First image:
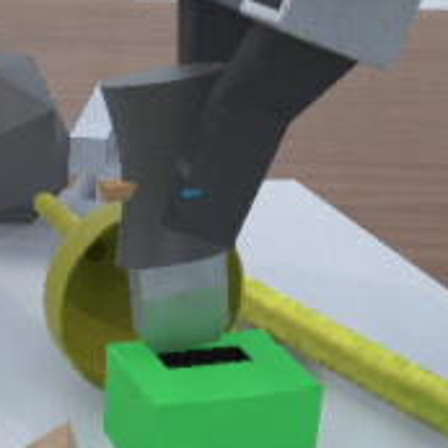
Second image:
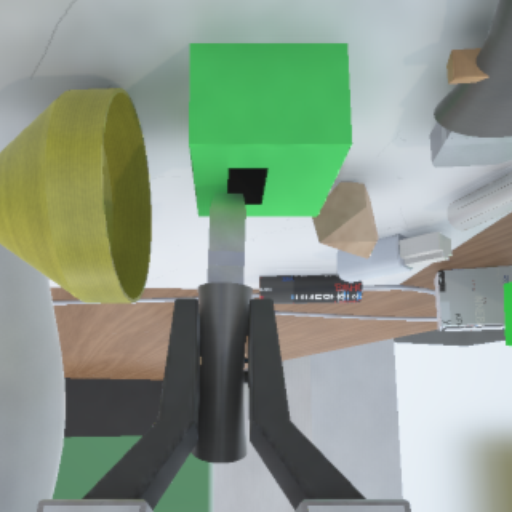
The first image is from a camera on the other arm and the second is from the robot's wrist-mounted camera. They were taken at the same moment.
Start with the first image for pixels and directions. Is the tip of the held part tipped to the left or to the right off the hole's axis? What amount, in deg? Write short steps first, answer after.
Tip at (182, 342)
50 mm back along its center line: (165, 93)
If it were straight, that would be at (200, 92)
The difference has a component of 34.1 px to the left
At about 5.45 px/mm, that's 34.1 / 5.45 = 6.3 mm
Its rear end leans asin(6.3 / 50) = 7° that way, so its tip points to the right
So: Right, 7 degrees
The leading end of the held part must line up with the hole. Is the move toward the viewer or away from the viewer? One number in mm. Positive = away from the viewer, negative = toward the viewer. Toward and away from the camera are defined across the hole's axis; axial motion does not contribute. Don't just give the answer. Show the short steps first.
The first image: tip at (182, 342), hole at (203, 357)
The second image: tip at (228, 202), hole at (246, 188)
Let g be the gap along the axis, d the offset away from the first image's camera, and s the offset to the right in the first image
s ≈ -4.6 mm
In the first image it looks 2.5 mm out along the axis: 0.91 g + 0.41 d = 2.5
In the second image it looks -3.9 mm across the axis (right is positive): -0.9 d + 0.43 s = -3.9
Solving: g = 1.8 mm, d = 2.1 mm
So: -2.1
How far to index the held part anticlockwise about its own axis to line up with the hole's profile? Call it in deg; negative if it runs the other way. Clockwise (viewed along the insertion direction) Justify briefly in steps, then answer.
Across its tip, its midline runs from (149, 349) to (214, 336)
Matched to the hole, that would run from (149, 349) to (214, 336)
So it's rolled about 0°
So: 0
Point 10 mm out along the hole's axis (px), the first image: (207, 311)
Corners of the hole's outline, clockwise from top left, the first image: (153, 353), (238, 345), (253, 360), (167, 369)
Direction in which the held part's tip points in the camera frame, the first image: [0.10, 0.87, 0.48]
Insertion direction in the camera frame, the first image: [-0.03, 0.87, 0.49]
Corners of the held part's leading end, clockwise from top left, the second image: (214, 192), (242, 193), (240, 211), (216, 210)
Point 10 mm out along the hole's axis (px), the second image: (246, 233)
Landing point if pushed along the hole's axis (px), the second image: (228, 194)
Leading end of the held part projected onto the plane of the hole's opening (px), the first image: (181, 351)
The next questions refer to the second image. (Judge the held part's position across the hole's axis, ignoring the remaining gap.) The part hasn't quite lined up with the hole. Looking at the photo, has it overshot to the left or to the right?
It has overshot to the left.
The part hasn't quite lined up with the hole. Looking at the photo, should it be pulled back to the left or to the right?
It should be pulled back to the right.
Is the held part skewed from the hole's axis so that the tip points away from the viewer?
No
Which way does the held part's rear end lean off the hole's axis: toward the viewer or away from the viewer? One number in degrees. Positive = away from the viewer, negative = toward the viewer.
7
